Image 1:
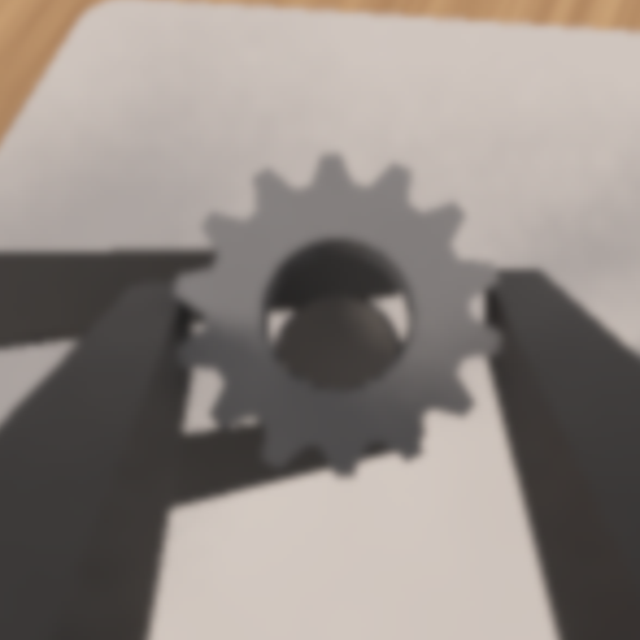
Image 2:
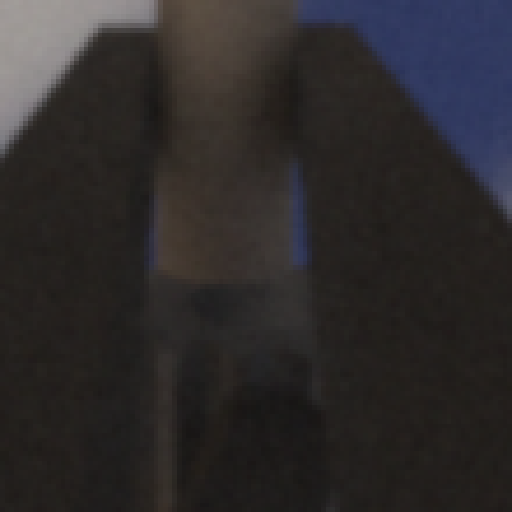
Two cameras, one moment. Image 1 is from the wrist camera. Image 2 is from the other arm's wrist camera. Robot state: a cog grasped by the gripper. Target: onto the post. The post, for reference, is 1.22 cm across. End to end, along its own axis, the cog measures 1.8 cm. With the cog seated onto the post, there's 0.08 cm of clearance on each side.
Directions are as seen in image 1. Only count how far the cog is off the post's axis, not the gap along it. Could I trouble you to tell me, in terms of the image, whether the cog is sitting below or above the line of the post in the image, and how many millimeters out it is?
Above, 3 mm
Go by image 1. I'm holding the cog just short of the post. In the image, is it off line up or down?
up
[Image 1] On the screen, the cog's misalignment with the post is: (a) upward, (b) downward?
(a) upward
